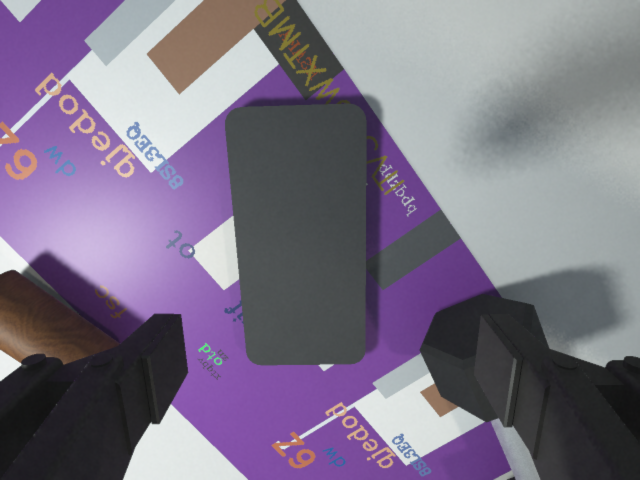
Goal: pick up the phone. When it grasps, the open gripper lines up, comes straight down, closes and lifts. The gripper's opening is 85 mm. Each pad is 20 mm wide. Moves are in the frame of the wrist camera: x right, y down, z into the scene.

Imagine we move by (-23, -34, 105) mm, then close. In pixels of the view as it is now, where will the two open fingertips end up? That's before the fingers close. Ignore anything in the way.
(208, 234) and (361, 234)

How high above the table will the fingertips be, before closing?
7 mm

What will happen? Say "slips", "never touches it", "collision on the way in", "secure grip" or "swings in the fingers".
collision on the way in
